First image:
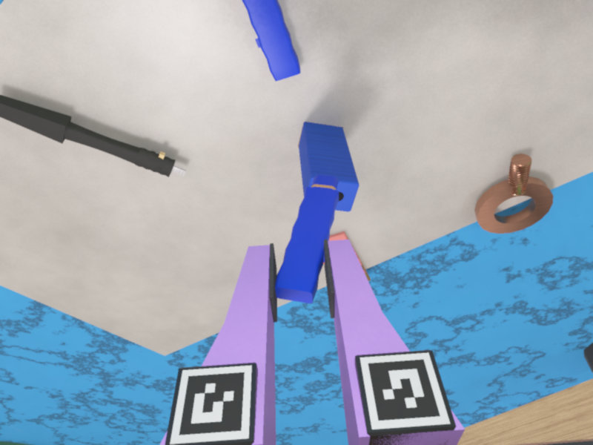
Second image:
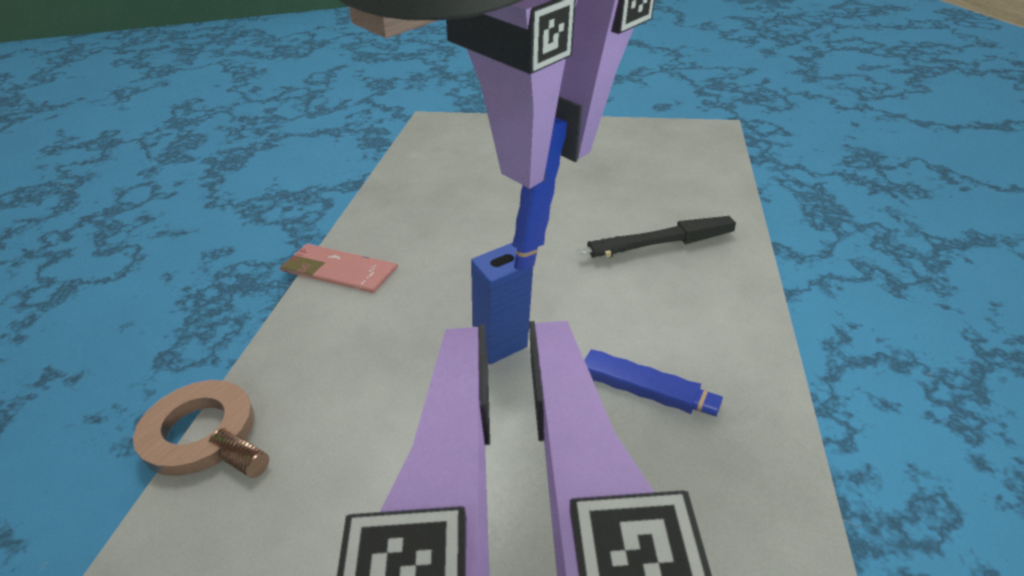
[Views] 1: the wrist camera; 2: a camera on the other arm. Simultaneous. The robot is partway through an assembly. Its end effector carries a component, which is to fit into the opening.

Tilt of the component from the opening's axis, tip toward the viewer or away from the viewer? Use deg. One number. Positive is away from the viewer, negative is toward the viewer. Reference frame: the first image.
-3
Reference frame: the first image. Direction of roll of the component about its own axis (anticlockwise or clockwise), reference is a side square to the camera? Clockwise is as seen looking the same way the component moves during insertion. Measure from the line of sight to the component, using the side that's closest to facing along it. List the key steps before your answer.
Across its tip, its midline runs from [314, 178] to [337, 180]
Square to the camera, that would run from [315, 176] to [337, 182]
So it's rolled about 13° anticlockwise
Answer: anticlockwise
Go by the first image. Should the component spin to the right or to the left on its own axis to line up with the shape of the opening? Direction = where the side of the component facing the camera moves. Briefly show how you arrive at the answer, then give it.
Across its tip, its midline runs from [314, 178] to [337, 180]
Matched to the opening, that would run from [315, 176] to [337, 182]
So it's rolled about 14° to the left
Answer: right
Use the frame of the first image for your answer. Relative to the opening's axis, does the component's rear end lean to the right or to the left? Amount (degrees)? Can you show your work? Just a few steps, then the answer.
Tip at [326, 179]
50 mm back along its center line: [297, 282]
If it were straight, that would be at [343, 273]
The difference has a component of 48.1 px to the left
At about 3.29 px/mm, that's 48.1 / 3.29 = 14.6 mm
Its rear end leans asin(14.6 / 50) = 17° that way, so its tip points to the right
Answer: left, 17 deg
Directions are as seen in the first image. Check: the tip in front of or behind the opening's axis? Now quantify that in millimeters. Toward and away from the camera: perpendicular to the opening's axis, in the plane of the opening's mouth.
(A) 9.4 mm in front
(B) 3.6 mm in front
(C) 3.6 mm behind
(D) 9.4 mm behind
A
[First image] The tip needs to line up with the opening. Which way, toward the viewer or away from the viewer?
away
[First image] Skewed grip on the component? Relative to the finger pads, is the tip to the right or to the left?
right
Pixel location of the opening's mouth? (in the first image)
[331, 195]
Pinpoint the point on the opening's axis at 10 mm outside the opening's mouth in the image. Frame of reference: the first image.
[334, 211]
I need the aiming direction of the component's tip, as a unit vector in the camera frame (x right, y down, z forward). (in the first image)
[0.22, -0.70, 0.68]
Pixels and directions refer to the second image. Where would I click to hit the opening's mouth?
[502, 260]
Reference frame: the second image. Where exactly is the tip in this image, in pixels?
[524, 266]
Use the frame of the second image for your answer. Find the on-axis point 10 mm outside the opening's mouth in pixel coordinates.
[502, 240]
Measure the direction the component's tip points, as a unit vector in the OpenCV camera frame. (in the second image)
[-0.15, 0.87, 0.47]
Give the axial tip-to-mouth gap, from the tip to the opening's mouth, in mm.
1.5 mm
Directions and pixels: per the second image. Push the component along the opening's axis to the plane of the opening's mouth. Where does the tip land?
[524, 269]
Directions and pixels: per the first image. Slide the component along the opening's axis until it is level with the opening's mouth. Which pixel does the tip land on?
[325, 177]
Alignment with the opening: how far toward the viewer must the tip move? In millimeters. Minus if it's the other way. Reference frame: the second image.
-4.4
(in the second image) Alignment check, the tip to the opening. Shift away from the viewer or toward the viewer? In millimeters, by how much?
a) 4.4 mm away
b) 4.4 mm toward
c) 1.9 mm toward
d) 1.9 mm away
a
